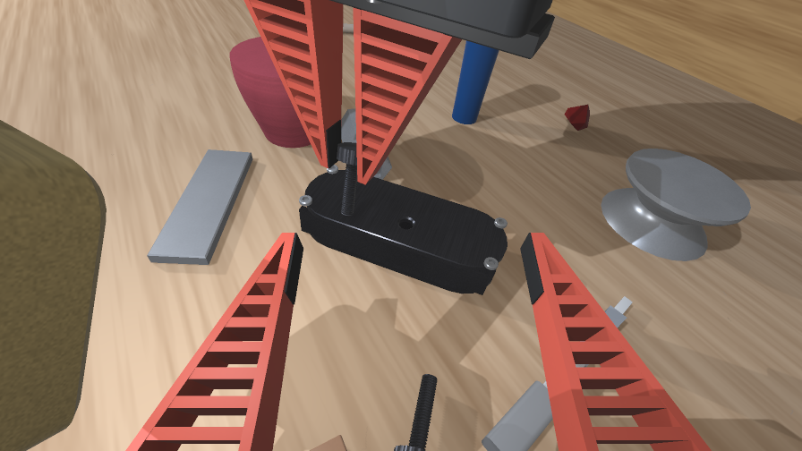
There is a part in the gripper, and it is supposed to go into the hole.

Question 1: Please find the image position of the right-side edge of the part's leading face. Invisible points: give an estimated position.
(353, 214)

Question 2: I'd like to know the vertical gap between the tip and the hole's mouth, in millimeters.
1.5 mm

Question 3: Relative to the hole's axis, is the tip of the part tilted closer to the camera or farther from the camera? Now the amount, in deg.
closer, 20.2°

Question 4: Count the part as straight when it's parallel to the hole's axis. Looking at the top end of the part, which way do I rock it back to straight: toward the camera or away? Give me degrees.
Toward the camera, 20.2°

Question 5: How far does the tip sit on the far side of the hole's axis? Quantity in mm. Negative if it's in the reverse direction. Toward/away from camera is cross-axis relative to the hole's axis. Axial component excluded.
1.3

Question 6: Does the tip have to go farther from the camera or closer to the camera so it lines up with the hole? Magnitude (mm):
closer, 1.3 mm

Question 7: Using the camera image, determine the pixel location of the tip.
(347, 213)

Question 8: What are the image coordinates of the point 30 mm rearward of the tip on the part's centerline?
(354, 150)

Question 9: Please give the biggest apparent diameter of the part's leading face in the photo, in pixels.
13 px

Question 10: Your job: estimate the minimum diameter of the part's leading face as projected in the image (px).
5 px

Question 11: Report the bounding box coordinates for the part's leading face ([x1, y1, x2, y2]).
[341, 210, 353, 216]

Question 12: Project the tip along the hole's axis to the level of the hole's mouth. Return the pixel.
(347, 215)

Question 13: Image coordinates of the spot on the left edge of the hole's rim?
(398, 222)

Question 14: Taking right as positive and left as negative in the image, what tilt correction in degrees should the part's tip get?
3.1°

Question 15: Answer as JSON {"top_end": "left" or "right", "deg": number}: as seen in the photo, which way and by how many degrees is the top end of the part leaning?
{"top_end": "right", "deg": 3.1}

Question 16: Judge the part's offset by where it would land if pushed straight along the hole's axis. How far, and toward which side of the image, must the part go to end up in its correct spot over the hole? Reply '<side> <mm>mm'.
right 27.9mm

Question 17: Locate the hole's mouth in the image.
(406, 222)

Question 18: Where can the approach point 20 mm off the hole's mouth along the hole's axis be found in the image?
(411, 190)

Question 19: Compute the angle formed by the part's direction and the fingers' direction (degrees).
21.7°

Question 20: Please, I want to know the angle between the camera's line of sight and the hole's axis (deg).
45.0°
